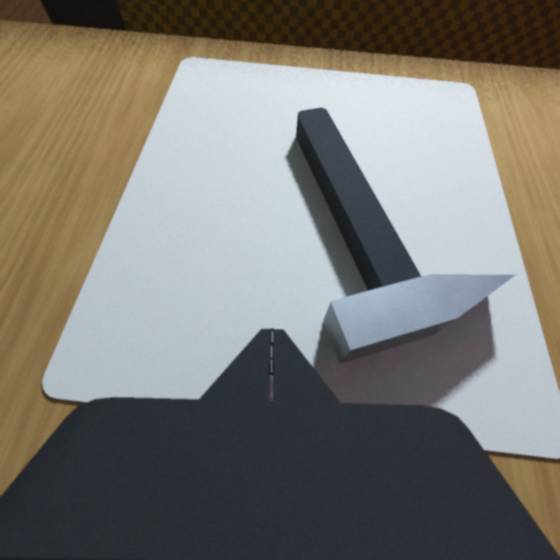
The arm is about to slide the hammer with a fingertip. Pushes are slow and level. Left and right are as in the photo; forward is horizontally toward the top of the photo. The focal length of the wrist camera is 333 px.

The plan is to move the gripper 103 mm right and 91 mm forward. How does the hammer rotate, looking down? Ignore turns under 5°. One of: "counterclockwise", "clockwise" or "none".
clockwise

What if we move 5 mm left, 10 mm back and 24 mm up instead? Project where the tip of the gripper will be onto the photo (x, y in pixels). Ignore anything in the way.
(261, 337)
